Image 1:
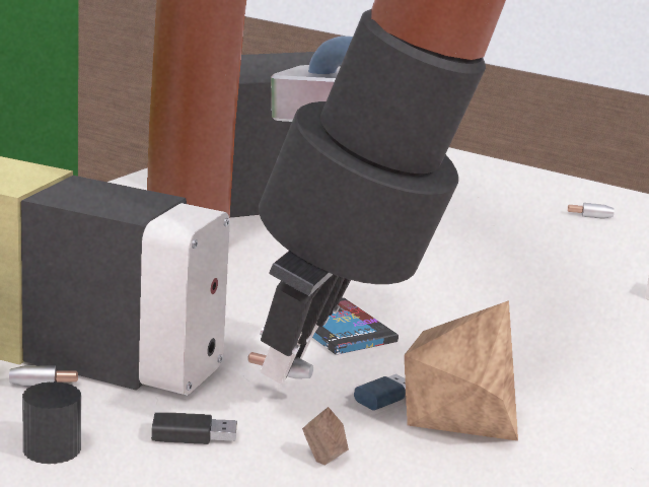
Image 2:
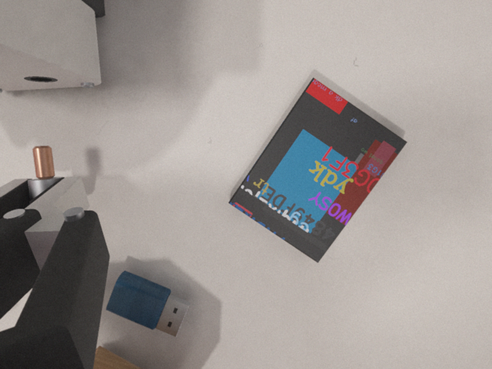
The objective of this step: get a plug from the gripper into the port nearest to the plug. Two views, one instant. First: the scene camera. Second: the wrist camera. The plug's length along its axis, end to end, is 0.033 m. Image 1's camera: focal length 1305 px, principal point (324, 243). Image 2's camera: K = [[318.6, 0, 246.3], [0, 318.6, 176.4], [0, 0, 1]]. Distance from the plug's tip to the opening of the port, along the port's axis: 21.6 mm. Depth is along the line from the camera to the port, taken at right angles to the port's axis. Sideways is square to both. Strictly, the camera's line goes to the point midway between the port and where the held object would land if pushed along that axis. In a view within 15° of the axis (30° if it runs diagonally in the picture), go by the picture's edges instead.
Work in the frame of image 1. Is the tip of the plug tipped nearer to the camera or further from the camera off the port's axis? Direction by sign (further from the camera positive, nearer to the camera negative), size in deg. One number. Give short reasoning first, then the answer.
Tip at (249, 356)
30 mm back along its center line: (305, 370)
If it were straight, that would be at (305, 370)
The difference has a component of 0.2 px further from the camera
At about 0.64 px/mm, that's 0.2 / 0.64 = 0.3 mm
Its rear end leans asin(0.3 / 30) = 1° that way, so its tip points nearer to the camera
Final answer: -1
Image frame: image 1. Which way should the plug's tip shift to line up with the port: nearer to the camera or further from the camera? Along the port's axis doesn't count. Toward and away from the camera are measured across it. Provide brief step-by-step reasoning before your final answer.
Image 1: tip at (249, 356), port at (211, 347)
Image 2: tip at (41, 145), port at (41, 79)
Let g be the gap along the axis, d the offset away from image 1's camera, and s the offset downward in image 1
s ≈ 0.3 mm
In image 1 it looks 19.2 mm out along the axis: 0.93 g + 0.38 d = 19.2
In image 2 it looks -2.0 mm across the axis (right is positive): 0.99 d + 0.12 s = -2.0
Solving: g = 21.5 mm, d = -2.1 mm
Final answer: Further
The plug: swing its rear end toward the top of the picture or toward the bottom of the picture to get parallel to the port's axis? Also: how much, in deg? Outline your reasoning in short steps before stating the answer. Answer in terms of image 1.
Tip at (249, 356)
30 mm back along its center line: (305, 370)
If it were straight, that would be at (305, 370)
The difference has a component of 0.0 px toward the bottom of the picture
At about 2.07 px/mm, that's 0.0 / 2.07 = 0.0 mm
Its rear end leans asin(0.0 / 30) = 0° that way
Final answer: 0°
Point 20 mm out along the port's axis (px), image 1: (247, 355)
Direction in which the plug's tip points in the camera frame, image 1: [-0.93, -0.19, 0.31]
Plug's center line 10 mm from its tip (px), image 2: (45, 175)
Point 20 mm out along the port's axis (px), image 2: (48, 140)
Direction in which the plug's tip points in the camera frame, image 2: [-0.06, -0.99, -0.11]
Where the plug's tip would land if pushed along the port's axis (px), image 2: (34, 79)
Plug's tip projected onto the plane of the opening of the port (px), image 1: (209, 347)
